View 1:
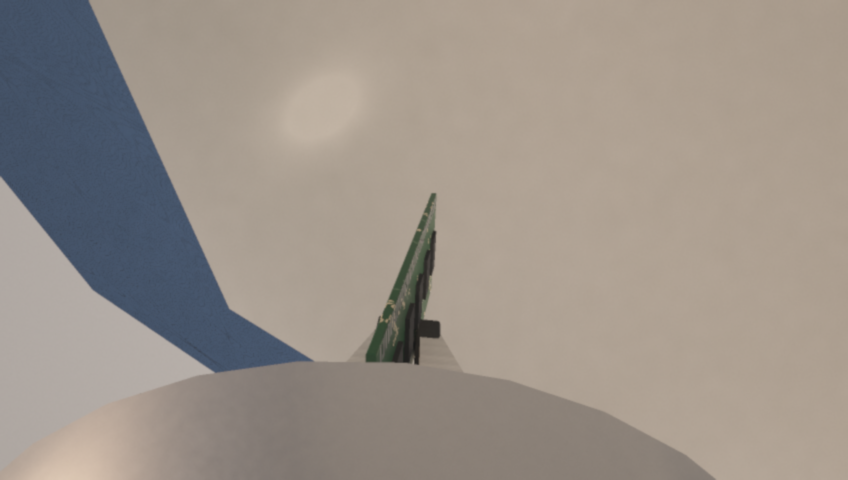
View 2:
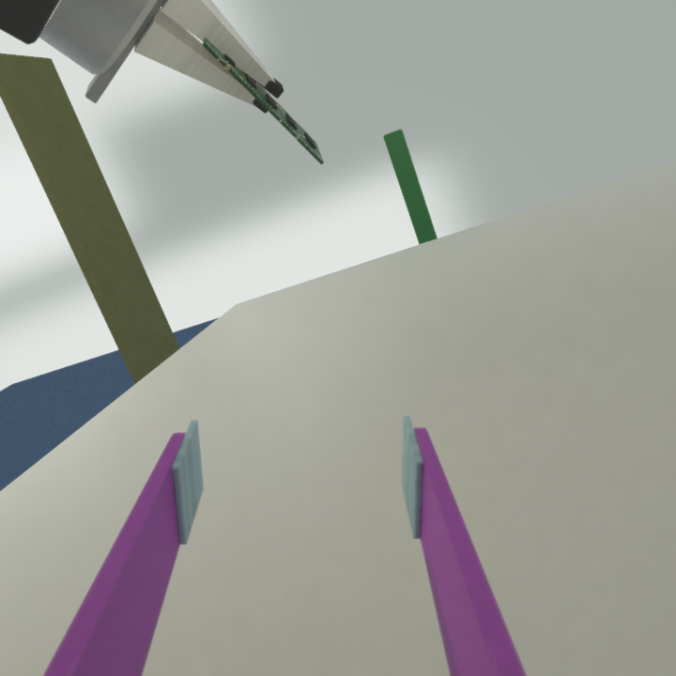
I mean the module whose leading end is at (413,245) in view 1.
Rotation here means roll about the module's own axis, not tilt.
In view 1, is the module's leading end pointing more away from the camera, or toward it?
toward

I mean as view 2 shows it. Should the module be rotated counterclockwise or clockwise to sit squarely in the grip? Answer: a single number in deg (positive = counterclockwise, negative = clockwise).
6

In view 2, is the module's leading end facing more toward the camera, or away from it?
toward
